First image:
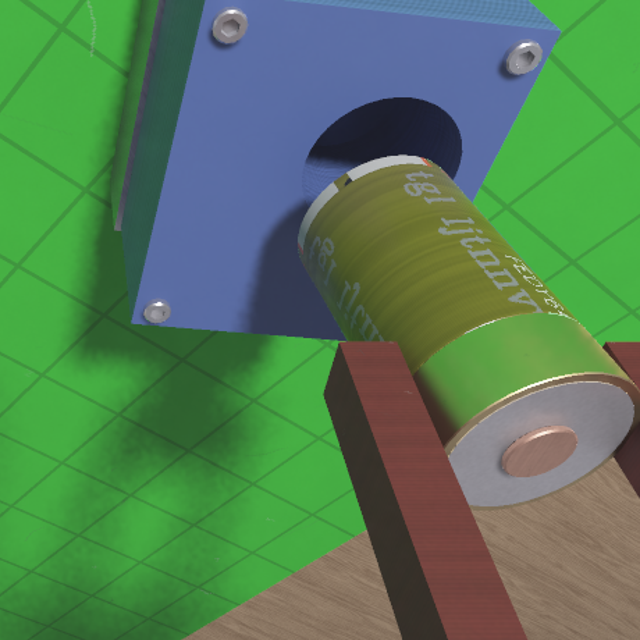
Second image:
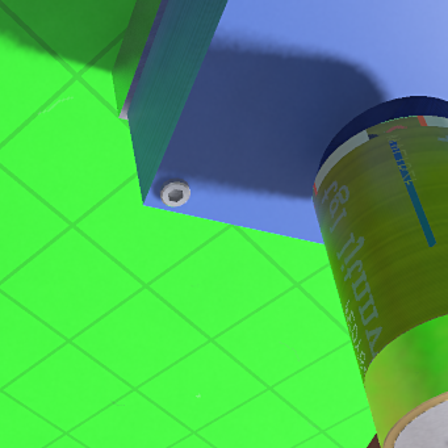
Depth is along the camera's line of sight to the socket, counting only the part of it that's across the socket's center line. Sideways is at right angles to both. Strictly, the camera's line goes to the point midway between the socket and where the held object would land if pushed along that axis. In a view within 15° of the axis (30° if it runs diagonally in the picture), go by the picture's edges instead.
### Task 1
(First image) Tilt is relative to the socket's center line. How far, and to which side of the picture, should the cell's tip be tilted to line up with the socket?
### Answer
7° to the right

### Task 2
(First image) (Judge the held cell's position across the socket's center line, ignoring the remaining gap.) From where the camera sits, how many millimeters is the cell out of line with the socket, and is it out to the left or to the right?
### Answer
6.0 mm, to the left

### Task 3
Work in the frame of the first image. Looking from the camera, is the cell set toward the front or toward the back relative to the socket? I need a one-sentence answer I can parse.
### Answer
It is set toward the back.

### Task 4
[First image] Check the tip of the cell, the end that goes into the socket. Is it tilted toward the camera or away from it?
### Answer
Toward the camera
